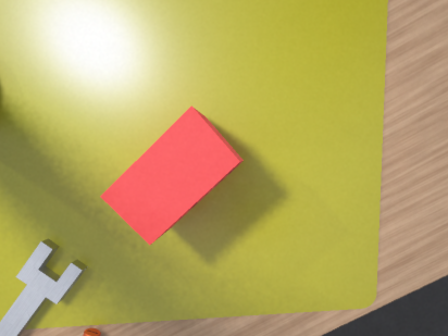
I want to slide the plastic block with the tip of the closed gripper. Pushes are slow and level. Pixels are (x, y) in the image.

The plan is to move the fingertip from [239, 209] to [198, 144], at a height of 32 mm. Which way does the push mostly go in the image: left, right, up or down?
up

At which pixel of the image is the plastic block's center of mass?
[179, 176]

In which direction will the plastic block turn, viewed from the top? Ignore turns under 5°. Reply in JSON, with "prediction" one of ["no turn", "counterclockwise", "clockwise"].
{"prediction": "counterclockwise"}
